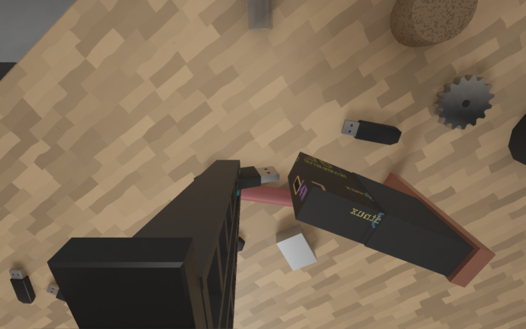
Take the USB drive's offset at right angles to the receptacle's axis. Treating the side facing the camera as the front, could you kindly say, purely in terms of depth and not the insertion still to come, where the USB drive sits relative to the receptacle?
Behind it

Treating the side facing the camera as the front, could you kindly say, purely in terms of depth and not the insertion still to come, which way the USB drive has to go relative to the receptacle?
Toward the front

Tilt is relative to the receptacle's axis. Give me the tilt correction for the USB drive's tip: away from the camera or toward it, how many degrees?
Toward the camera, 11°

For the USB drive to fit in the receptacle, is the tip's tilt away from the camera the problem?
Yes

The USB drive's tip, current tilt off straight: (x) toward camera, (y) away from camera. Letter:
y

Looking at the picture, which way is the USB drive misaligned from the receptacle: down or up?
Up

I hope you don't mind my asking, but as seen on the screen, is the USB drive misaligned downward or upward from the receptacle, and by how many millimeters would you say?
Upward, 2 mm

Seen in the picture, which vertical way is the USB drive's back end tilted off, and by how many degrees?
Down, 28°
